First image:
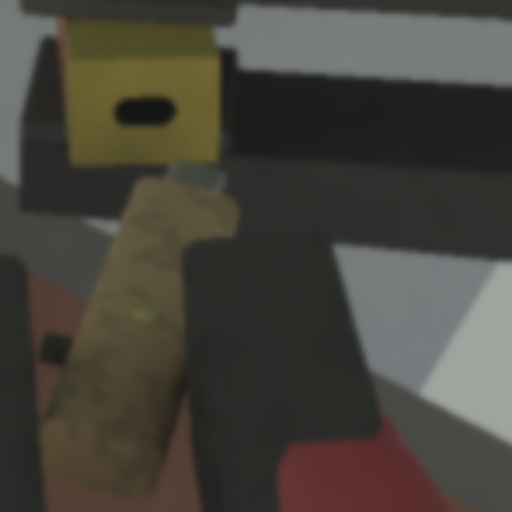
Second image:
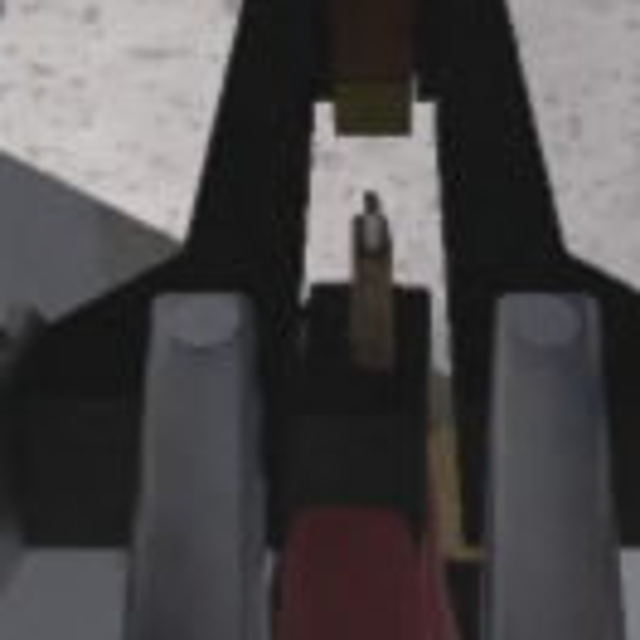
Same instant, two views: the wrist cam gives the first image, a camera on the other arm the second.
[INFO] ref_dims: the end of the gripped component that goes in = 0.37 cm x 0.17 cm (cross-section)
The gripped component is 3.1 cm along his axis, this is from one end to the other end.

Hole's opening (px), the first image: (144, 112)
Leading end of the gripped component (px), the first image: (197, 173)
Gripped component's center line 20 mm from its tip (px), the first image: (138, 344)
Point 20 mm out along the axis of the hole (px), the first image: (171, 269)
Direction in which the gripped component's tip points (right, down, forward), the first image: [0.27, -0.42, 0.87]
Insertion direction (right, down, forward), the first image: [0.01, -0.42, 0.91]
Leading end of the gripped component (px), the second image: (371, 202)
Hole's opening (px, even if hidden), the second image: (374, 114)
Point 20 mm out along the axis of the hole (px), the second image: (373, 280)
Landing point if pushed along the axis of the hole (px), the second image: (372, 126)
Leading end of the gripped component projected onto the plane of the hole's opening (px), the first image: (184, 109)

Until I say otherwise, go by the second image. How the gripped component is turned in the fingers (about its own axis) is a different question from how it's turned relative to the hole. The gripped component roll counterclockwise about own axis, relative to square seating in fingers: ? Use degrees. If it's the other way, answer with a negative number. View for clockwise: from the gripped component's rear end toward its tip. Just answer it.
-12

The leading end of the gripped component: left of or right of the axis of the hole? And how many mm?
0 mm

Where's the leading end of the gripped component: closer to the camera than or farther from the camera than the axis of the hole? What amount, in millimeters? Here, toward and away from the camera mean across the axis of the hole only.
3 mm closer

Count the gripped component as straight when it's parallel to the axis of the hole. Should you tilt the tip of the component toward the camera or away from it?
away

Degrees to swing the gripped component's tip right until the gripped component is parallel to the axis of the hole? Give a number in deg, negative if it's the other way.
0

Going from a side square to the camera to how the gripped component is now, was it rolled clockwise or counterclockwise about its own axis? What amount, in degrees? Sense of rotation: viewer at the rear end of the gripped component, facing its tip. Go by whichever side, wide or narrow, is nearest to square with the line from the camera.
Unclear from this view: somewhere between 39° clockwise and 25° counterclockwise. I'd look again from closer, or from another side.

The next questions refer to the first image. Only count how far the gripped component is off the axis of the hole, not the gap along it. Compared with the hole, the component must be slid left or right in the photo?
Left

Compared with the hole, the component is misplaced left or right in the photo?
Right
